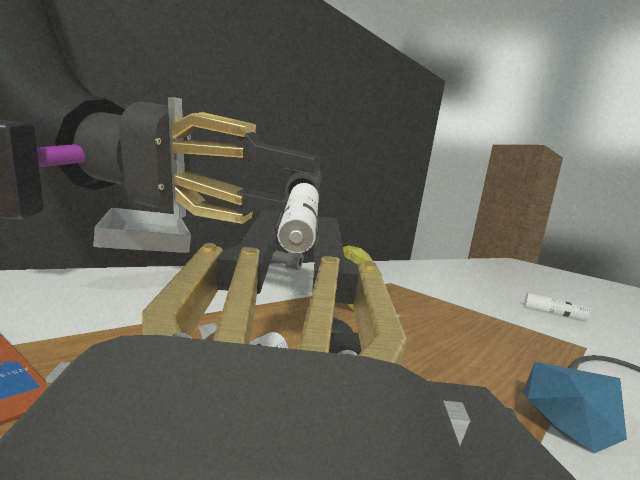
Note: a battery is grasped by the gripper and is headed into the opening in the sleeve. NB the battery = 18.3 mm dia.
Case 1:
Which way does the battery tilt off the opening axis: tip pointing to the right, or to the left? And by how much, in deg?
0°

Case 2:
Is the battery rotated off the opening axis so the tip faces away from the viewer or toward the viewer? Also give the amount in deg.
0°

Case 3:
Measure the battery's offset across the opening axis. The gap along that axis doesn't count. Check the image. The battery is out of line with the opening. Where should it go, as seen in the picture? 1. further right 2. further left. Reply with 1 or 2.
2

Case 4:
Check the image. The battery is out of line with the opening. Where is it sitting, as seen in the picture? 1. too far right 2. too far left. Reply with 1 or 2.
1

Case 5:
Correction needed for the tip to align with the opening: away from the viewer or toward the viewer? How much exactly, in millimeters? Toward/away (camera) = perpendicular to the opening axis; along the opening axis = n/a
Away, 0.9 mm

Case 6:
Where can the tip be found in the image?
[304, 196]

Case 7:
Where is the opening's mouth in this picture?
[302, 192]

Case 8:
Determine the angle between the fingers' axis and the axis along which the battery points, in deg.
0°

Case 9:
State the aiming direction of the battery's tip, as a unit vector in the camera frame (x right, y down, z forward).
[0.02, -0.40, 0.92]

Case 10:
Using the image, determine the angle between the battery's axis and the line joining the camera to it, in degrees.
17°

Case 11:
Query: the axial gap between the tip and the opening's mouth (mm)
12.1 mm

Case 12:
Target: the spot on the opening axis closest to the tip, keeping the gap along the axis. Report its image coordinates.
[300, 197]

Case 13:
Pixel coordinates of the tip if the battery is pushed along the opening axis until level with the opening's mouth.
[305, 191]

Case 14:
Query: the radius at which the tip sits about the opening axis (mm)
2.3 mm
